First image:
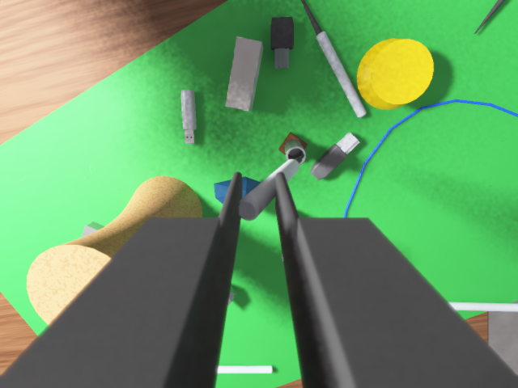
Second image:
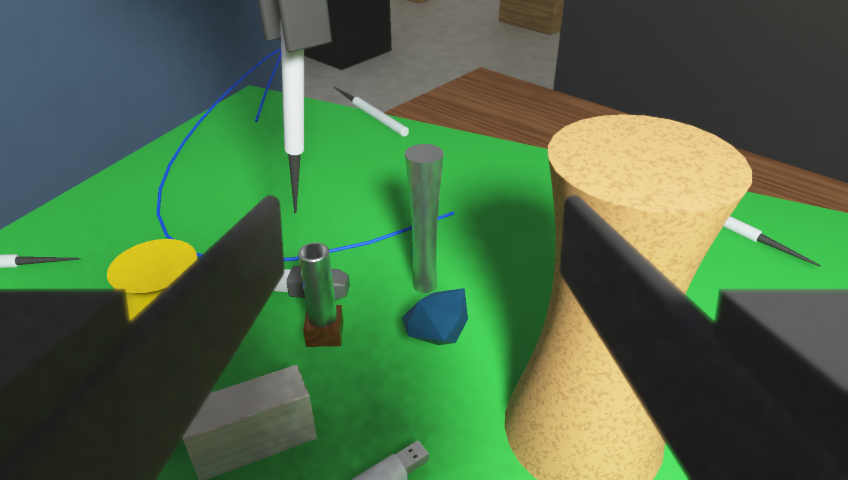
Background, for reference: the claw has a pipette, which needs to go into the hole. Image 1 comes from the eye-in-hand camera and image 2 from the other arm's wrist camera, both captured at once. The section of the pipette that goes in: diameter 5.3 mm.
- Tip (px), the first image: [303, 155]
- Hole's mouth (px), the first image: [296, 156]
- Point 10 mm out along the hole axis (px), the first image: [296, 158]
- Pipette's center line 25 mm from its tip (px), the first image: [296, 162]
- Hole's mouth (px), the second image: [313, 251]
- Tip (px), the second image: [295, 212]
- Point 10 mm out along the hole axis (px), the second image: [311, 234]
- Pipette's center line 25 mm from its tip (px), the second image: [294, 171]
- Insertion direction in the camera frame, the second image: [0.01, 0.80, 0.60]
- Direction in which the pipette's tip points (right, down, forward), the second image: [-0.14, 0.66, 0.74]
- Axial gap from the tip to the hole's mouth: 21.9 mm
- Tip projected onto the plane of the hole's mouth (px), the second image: [301, 251]
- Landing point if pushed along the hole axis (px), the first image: [301, 150]
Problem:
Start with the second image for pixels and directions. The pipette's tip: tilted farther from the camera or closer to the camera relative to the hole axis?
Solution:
Farther
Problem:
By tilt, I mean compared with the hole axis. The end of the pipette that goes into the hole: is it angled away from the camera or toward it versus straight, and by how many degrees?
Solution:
Away from the camera, 13°
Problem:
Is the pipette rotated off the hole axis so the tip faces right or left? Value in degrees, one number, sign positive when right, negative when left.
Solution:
-5
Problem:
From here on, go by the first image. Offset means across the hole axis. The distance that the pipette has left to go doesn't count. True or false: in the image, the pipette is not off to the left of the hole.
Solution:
True
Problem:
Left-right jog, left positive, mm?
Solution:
3.6 mm
